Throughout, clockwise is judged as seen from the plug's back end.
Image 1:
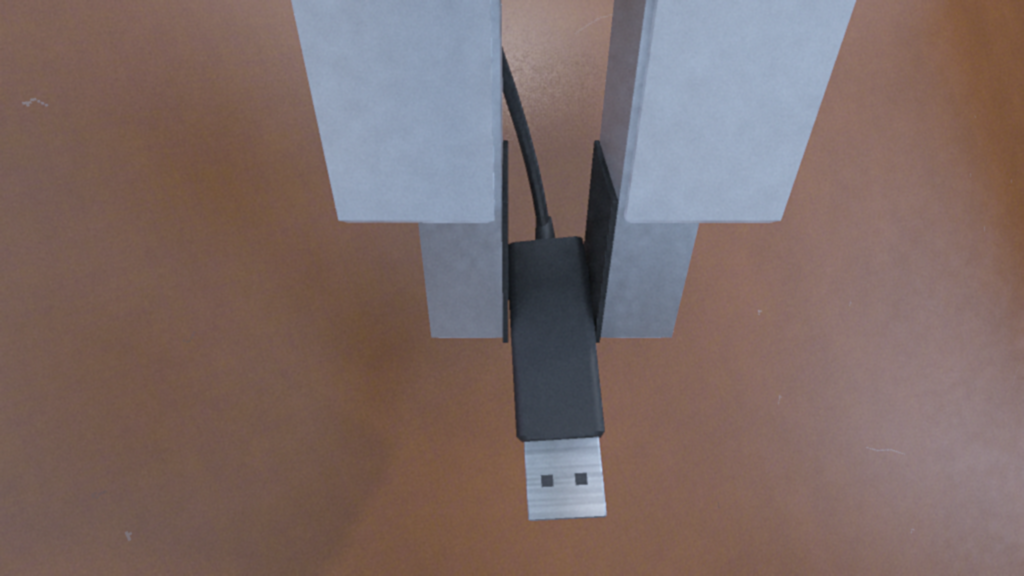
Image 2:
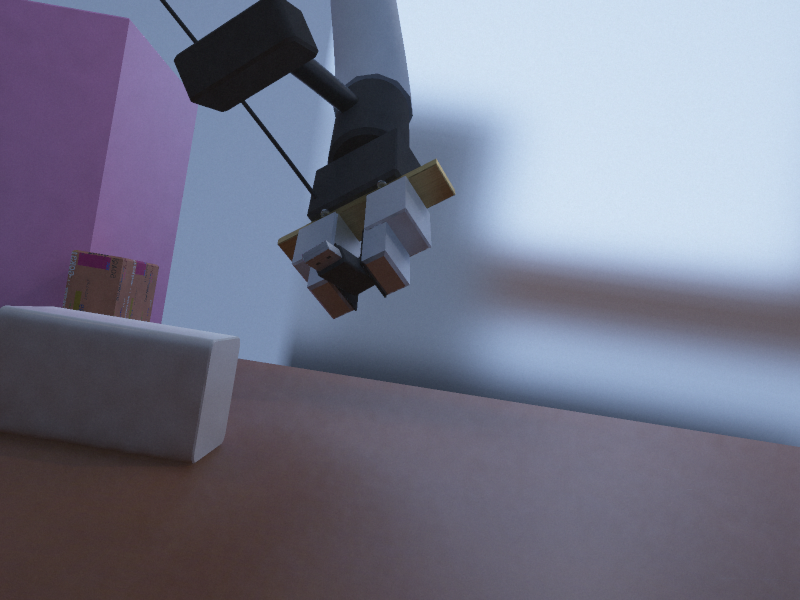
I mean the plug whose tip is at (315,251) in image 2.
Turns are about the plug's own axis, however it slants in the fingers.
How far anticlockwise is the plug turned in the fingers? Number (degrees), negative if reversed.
-7
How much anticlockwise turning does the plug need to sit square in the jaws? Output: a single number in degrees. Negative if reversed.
7
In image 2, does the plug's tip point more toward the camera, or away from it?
toward
